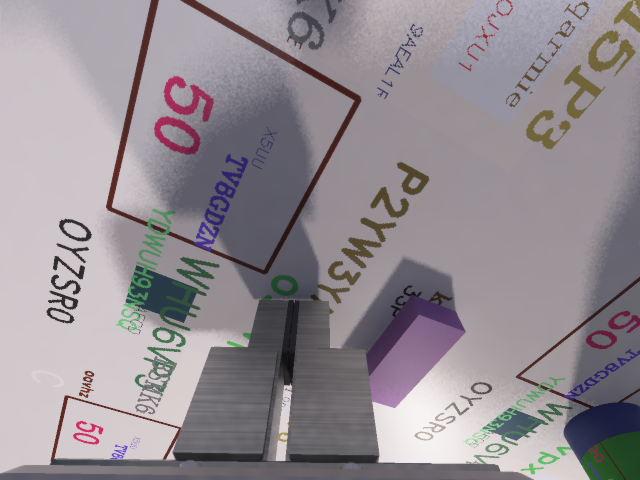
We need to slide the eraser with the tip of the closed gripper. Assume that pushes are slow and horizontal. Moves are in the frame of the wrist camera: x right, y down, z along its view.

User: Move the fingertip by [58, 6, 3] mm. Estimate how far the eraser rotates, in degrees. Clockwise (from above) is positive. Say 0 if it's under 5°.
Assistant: 48

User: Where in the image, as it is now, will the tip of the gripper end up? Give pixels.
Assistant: [437, 330]

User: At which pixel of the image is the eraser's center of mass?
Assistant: [402, 355]
